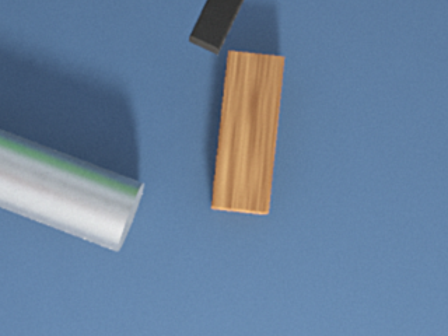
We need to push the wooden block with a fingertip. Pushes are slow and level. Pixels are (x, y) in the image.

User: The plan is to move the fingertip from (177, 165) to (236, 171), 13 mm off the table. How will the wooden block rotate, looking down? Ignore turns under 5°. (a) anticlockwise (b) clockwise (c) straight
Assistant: a
